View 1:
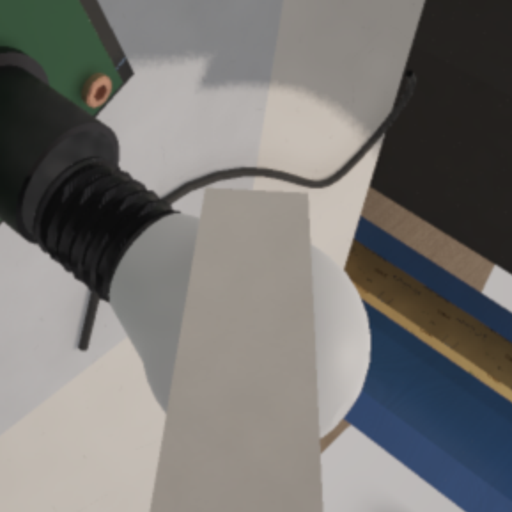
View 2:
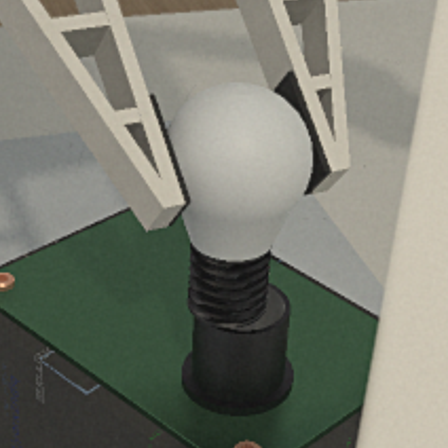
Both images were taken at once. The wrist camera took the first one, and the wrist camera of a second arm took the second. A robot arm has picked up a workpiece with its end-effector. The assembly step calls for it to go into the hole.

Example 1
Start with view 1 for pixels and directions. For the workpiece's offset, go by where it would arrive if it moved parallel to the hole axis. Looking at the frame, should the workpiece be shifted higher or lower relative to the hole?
Higher
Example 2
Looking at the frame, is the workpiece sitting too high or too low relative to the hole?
Too low
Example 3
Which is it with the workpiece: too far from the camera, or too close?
Too far from the camera, 3 mm.
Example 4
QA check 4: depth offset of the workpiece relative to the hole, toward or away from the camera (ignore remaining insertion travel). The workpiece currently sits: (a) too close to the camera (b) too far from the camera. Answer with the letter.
b
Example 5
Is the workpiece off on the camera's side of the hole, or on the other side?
the other side
